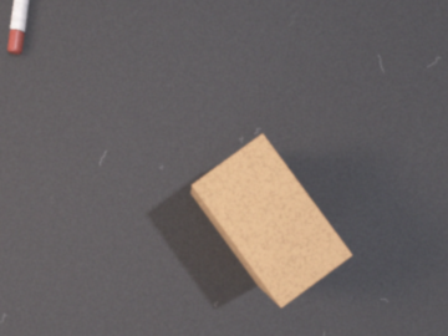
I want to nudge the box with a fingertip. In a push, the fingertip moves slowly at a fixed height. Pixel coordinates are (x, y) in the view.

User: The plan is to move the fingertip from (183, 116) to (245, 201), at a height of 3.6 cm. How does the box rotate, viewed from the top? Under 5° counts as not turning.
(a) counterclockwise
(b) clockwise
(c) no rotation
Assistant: c
